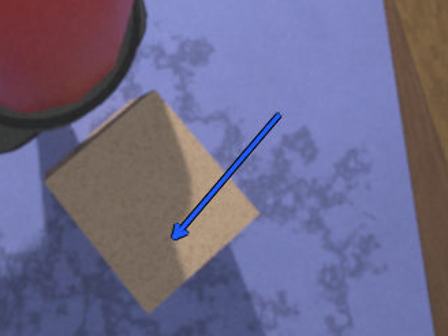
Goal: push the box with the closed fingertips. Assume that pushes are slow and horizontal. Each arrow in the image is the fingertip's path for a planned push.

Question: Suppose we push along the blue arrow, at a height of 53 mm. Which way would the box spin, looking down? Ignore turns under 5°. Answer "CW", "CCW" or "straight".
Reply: CW
